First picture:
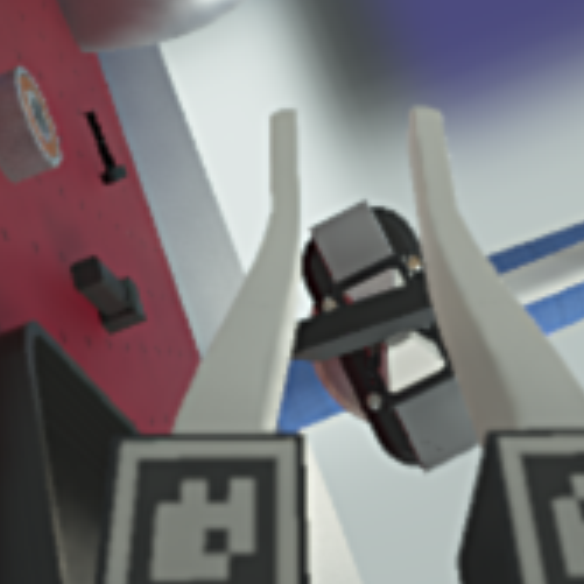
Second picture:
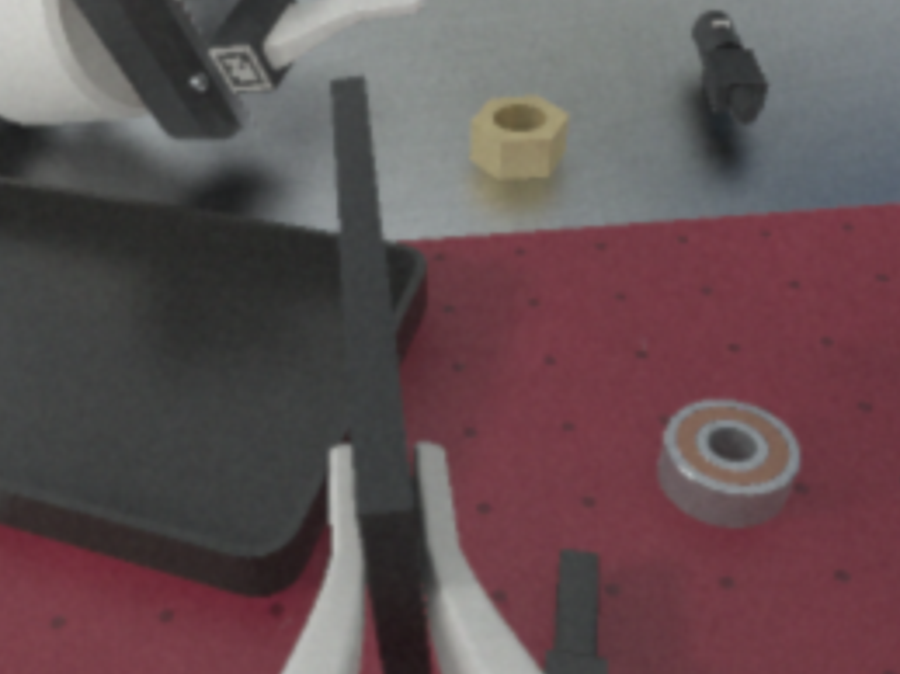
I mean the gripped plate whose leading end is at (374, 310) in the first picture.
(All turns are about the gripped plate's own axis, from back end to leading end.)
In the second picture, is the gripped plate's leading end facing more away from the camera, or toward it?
Away

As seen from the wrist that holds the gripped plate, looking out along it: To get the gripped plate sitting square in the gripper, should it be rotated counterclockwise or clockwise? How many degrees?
Clockwise, 7°

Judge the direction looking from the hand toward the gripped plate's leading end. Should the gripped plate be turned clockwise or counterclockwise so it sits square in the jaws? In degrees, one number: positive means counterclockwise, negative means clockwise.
-7

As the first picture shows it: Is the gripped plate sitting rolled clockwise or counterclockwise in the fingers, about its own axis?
Clockwise
